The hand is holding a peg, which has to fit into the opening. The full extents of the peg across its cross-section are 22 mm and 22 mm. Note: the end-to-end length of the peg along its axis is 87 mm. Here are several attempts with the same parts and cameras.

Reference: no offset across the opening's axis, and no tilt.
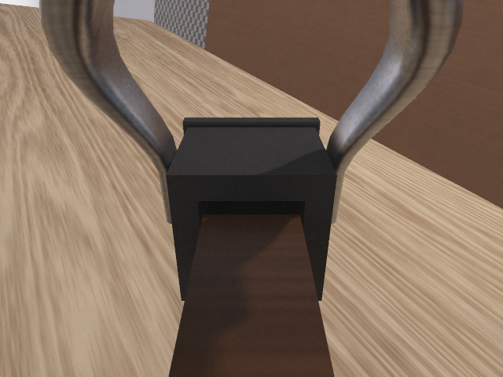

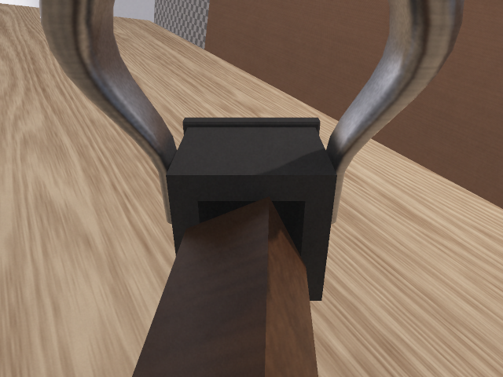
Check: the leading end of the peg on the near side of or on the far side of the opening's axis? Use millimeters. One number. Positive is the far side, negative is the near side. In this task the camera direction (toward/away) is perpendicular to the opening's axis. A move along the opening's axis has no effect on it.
0
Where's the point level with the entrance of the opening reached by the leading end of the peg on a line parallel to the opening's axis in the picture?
(247, 244)
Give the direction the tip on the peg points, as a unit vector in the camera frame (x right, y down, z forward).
[0.05, -0.47, 0.88]

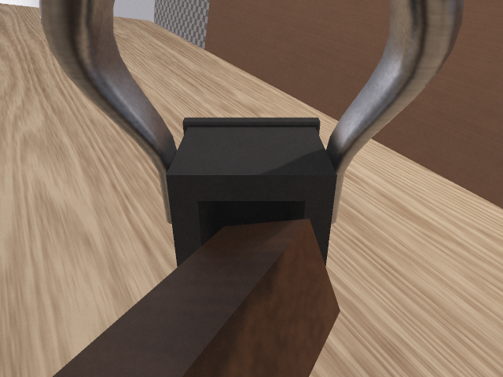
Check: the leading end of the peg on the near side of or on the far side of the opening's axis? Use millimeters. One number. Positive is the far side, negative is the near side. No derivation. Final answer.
-2
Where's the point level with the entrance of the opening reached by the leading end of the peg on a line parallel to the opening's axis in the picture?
(276, 237)
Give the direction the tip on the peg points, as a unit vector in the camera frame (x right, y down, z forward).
[0.50, -0.41, 0.77]

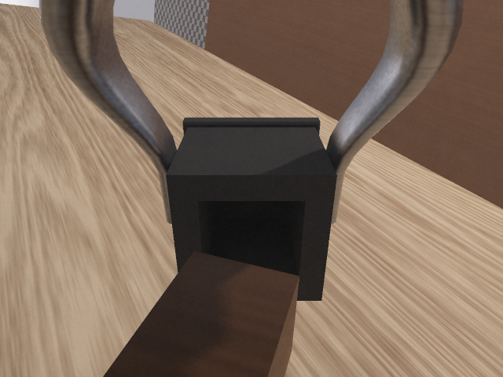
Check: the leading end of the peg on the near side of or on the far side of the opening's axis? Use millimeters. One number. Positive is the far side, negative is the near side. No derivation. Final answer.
+2
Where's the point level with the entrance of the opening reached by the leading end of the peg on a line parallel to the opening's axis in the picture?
(245, 251)
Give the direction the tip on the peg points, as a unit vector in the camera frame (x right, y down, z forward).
[0.32, -0.48, 0.82]

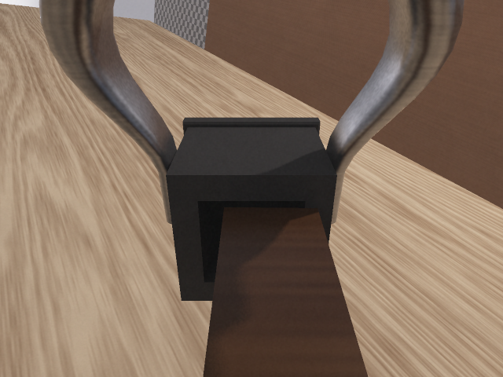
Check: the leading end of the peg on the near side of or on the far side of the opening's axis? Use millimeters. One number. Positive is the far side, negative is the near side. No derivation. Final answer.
0
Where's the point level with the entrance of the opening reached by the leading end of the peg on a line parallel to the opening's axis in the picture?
(269, 244)
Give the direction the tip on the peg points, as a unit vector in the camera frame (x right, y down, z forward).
[0.00, -0.48, 0.88]

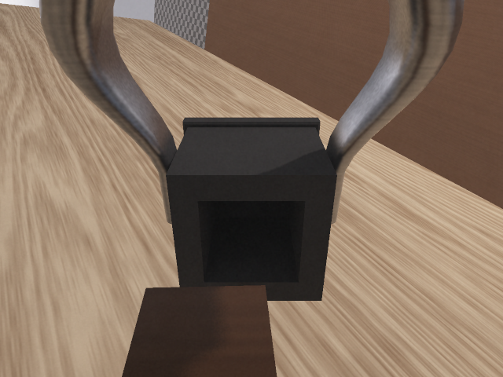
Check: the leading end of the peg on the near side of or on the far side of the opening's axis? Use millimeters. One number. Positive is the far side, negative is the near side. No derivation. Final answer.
+4
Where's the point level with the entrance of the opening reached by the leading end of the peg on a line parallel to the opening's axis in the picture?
(217, 255)
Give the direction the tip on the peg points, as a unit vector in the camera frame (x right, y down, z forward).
[-0.06, -0.48, 0.88]

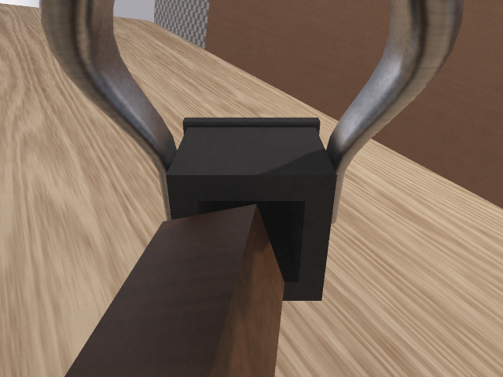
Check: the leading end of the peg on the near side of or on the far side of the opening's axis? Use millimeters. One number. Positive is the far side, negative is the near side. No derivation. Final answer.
-3
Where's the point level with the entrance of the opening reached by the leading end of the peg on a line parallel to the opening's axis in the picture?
(226, 232)
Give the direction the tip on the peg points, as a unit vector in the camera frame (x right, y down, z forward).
[0.15, -0.49, 0.86]

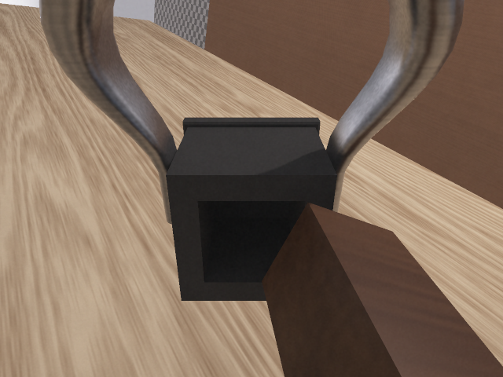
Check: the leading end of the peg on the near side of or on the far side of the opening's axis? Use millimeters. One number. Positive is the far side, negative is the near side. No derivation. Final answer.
-1
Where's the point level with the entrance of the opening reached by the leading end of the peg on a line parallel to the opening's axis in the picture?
(320, 232)
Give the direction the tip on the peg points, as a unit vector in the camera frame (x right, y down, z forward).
[-0.14, -0.48, 0.87]
